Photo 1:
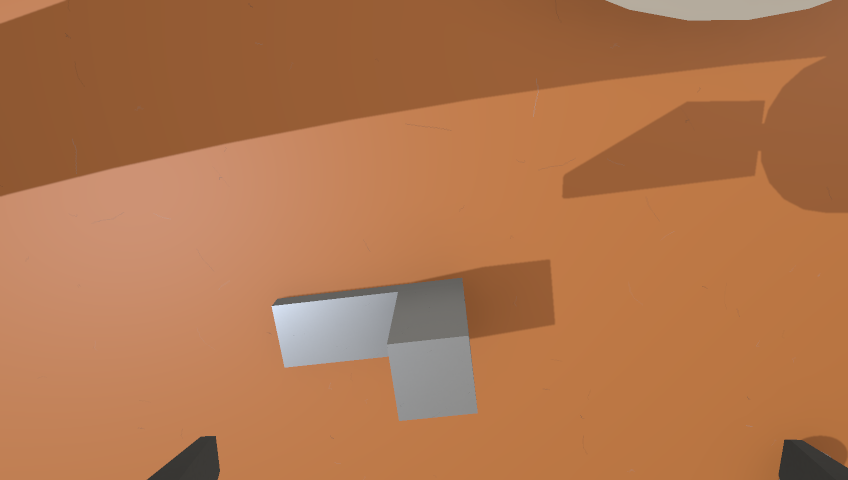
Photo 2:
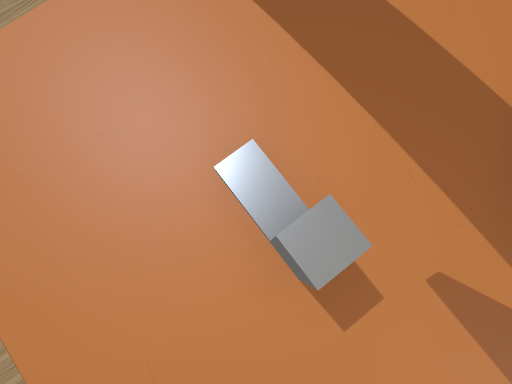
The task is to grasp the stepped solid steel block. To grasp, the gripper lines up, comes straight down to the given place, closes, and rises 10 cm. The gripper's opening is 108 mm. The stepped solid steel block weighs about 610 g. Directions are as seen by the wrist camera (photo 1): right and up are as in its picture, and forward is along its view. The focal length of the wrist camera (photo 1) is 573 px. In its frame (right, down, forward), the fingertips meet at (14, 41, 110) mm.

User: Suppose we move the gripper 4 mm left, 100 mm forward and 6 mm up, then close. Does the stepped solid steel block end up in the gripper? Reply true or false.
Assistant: true
